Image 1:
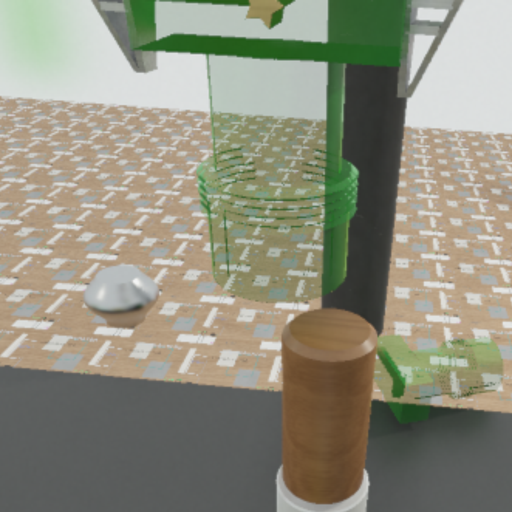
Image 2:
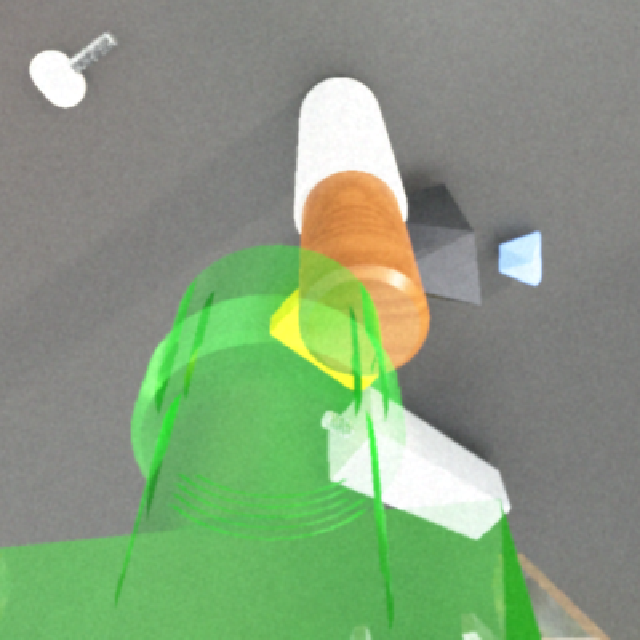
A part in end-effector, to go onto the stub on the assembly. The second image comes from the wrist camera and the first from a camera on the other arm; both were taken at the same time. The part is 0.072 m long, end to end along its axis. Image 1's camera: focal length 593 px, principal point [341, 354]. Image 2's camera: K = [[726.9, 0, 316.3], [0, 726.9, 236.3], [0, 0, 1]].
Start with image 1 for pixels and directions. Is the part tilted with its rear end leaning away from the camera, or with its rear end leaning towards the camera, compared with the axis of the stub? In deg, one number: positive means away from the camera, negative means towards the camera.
-1.4
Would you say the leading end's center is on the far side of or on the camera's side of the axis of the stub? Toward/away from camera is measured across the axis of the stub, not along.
Far side
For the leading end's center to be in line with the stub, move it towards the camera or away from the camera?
Towards
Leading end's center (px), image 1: [280, 270]
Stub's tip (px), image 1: [330, 328]
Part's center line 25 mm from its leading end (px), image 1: [278, 178]
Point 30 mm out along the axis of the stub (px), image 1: [335, 220]
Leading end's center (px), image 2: [278, 334]
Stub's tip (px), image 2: [364, 328]
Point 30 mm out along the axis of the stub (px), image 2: [376, 433]
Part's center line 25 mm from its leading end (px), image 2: [269, 433]
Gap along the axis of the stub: 11.5 mm
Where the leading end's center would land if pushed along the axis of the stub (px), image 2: [280, 300]
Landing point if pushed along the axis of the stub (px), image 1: [280, 308]
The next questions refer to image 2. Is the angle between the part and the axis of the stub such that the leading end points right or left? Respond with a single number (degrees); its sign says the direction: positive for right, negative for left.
0.2
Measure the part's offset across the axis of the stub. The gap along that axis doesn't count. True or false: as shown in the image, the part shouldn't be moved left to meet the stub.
True
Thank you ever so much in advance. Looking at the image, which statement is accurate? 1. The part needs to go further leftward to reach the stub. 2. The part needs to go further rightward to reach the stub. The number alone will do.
2
